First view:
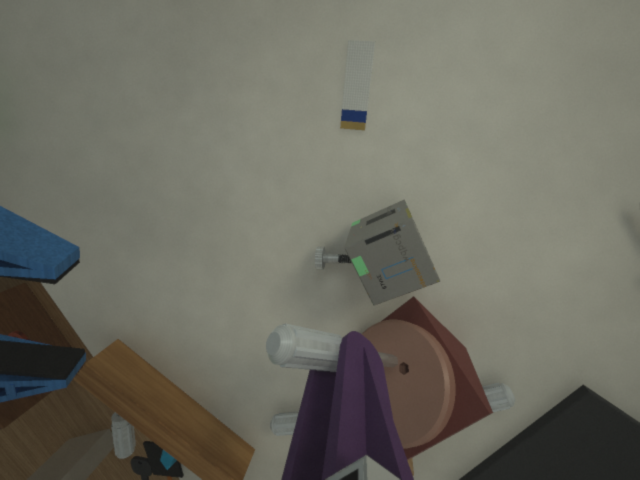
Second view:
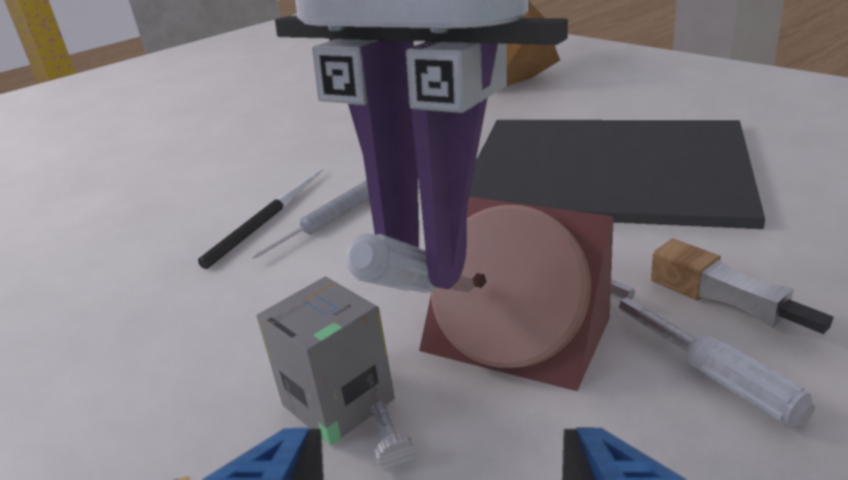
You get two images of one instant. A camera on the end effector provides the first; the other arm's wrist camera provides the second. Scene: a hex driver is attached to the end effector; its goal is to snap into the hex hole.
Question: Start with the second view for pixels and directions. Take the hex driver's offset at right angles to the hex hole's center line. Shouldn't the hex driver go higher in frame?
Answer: Yes

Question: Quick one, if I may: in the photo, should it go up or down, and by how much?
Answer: Up, 3.3 mm

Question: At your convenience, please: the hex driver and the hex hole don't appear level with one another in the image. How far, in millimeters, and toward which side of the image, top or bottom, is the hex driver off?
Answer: Toward the bottom, 3.3 mm
